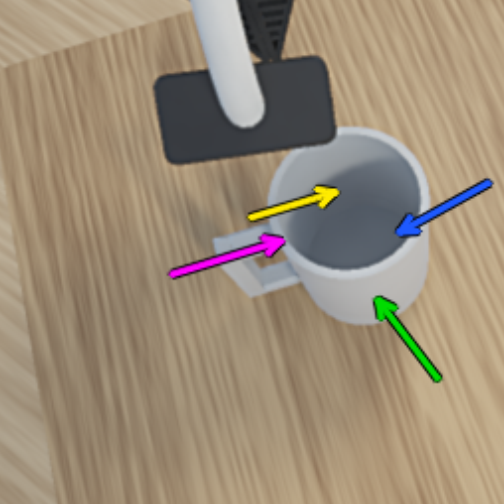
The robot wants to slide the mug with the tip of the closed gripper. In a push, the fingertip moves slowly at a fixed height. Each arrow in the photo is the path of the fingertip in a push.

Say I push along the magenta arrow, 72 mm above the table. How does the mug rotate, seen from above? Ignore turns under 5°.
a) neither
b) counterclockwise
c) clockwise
a
